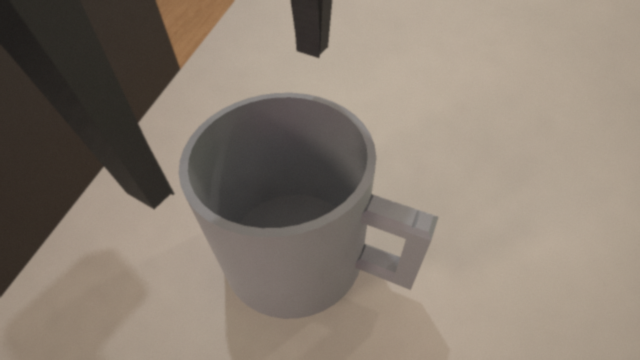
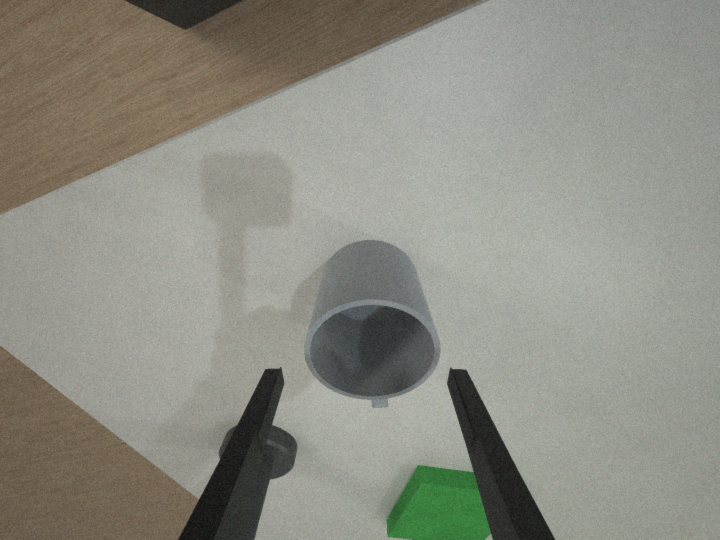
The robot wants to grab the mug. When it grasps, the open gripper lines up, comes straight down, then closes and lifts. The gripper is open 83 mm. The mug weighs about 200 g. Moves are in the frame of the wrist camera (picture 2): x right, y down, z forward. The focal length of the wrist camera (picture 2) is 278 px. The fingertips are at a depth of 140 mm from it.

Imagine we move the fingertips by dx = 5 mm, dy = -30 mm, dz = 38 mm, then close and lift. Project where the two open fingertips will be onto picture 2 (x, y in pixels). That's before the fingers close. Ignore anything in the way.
(307, 306) and (437, 305)

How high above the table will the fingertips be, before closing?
54 mm

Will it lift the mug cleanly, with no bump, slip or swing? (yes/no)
yes
